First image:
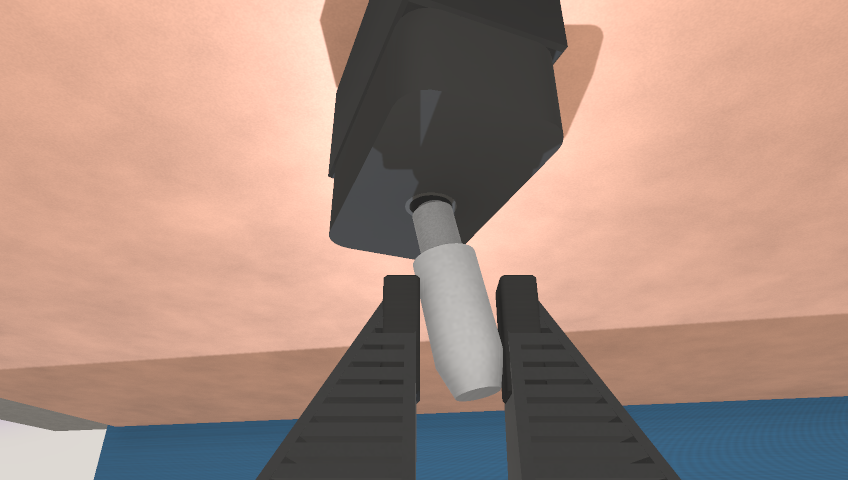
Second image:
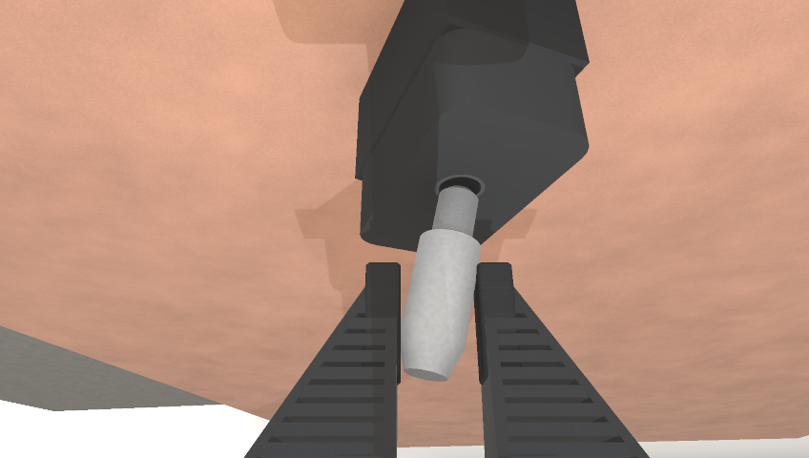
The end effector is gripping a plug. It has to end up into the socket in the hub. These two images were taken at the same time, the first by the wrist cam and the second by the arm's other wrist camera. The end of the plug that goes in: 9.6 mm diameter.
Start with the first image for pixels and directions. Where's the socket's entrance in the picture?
(430, 206)
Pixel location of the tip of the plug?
(431, 208)
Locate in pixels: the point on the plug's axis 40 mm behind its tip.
(472, 371)
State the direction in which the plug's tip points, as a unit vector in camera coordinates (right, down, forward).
[-0.20, -0.85, 0.48]
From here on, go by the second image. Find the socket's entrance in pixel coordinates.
(459, 188)
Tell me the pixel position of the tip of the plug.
(459, 193)
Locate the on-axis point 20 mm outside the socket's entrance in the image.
(464, 263)
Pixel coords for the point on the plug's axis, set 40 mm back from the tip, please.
(429, 353)
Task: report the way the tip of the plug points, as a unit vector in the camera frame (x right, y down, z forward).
[0.20, -0.87, 0.44]
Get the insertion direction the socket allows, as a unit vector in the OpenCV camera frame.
[0.00, -0.88, 0.47]
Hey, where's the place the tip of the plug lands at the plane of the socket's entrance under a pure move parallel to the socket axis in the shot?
(459, 190)
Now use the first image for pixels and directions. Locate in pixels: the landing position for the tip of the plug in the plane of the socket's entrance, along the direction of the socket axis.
(431, 205)
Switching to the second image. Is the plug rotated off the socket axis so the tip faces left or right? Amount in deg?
right, 11.8°
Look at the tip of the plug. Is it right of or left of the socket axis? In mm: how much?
left, 0.1 mm
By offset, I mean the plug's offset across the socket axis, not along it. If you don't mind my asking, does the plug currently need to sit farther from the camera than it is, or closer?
closer
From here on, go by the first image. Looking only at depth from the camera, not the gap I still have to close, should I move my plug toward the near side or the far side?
Toward the far side.
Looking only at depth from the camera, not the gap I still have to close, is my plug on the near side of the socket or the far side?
It's on the near side.
